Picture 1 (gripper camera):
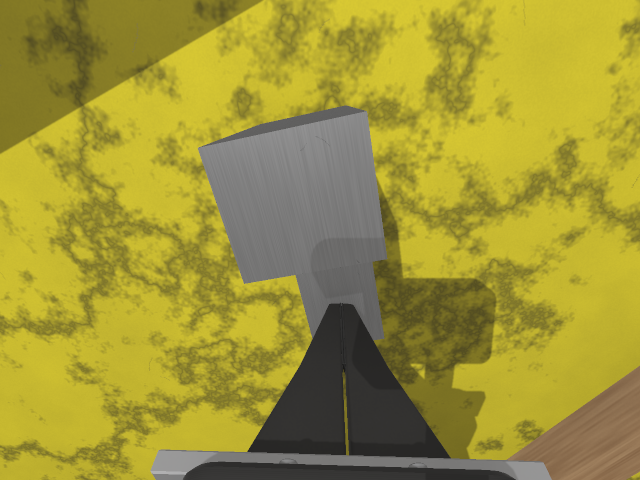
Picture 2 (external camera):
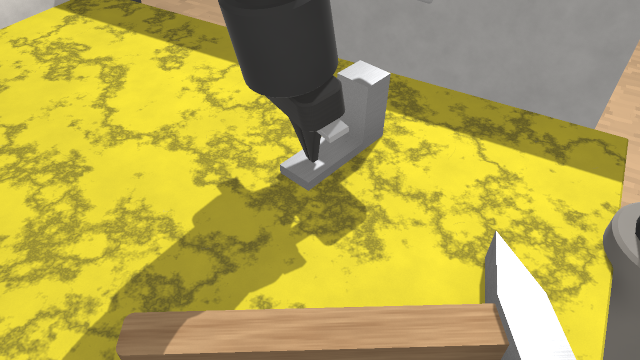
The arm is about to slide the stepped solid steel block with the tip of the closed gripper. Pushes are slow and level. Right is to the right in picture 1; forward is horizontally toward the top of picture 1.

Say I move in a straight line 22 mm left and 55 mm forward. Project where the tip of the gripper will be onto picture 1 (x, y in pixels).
[288, 192]

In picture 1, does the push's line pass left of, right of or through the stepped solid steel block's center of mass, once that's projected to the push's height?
Left of it

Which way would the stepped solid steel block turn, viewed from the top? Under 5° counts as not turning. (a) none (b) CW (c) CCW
b
